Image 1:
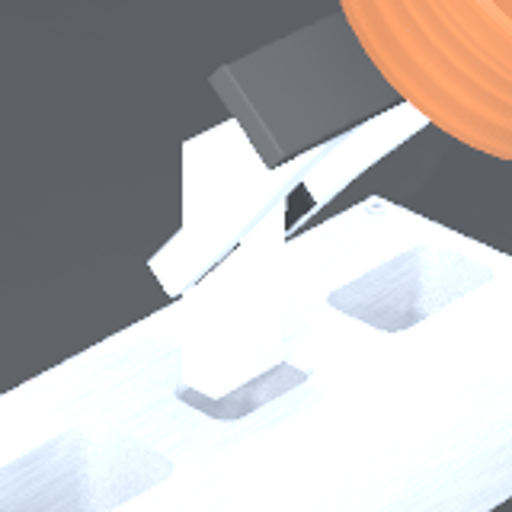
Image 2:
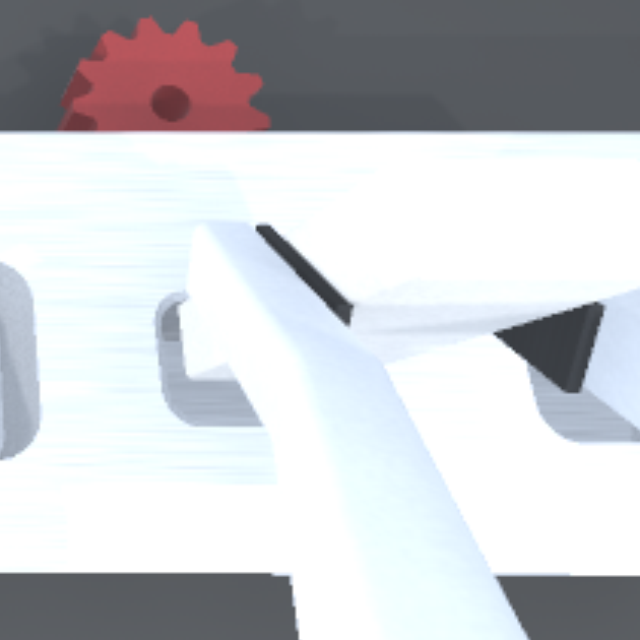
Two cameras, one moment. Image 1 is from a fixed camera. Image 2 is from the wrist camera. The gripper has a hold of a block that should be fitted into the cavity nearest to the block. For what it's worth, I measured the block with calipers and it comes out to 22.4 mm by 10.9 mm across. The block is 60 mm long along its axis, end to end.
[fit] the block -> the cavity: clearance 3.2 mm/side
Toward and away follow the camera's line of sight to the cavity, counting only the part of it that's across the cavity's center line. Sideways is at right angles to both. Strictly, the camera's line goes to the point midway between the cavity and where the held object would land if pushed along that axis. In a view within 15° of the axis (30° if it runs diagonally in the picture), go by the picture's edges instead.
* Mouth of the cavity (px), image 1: (243, 381)
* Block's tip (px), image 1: (232, 371)
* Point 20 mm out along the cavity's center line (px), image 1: (244, 306)
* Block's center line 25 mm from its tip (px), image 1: (233, 277)
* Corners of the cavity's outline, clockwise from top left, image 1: (172, 392), (259, 343), (314, 371), (227, 421)
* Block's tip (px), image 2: (258, 341)
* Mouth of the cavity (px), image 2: (265, 357)
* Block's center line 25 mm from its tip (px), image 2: (340, 304)
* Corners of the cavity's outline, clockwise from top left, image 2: (160, 298), (353, 299), (375, 417), (174, 417)
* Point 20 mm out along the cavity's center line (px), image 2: (328, 331)
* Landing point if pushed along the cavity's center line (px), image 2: (251, 344)
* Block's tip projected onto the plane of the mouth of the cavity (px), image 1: (232, 381)
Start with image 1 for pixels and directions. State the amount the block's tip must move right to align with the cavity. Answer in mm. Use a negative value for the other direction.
2.6
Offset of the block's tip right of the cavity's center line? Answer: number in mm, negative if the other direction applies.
-2.6
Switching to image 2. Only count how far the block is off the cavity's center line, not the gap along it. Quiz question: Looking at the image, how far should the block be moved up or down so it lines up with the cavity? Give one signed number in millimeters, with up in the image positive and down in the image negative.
-2.4 mm
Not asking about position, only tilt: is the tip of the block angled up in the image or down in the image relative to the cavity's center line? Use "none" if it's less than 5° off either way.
none
